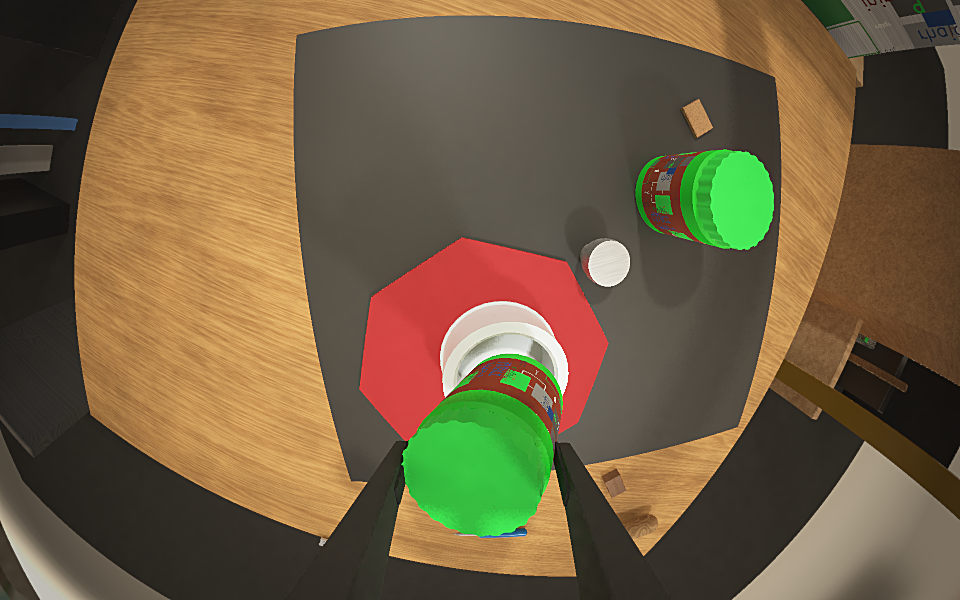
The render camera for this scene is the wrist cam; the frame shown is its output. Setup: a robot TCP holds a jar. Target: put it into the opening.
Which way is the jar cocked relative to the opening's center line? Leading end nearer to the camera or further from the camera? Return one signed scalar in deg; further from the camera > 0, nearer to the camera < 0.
+14.4

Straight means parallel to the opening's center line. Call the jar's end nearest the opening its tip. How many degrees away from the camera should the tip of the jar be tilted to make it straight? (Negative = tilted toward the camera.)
-14.4°

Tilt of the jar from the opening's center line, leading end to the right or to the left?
Right

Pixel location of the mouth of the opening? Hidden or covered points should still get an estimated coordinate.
[506, 381]

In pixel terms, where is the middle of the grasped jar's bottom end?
[512, 400]

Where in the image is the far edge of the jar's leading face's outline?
[521, 441]

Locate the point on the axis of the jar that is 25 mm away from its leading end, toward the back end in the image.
[502, 419]

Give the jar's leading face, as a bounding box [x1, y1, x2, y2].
[467, 356, 559, 441]

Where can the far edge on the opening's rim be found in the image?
[518, 419]

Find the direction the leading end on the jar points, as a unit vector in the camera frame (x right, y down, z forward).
[0.28, -0.13, 0.95]

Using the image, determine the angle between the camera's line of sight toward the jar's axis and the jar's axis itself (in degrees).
26.1

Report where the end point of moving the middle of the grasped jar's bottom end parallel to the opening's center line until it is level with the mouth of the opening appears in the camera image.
[506, 383]

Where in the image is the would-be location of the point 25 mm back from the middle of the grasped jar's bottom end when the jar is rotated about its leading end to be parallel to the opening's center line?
[520, 426]

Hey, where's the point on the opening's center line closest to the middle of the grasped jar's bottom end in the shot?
[512, 399]

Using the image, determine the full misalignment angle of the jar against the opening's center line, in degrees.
22.7
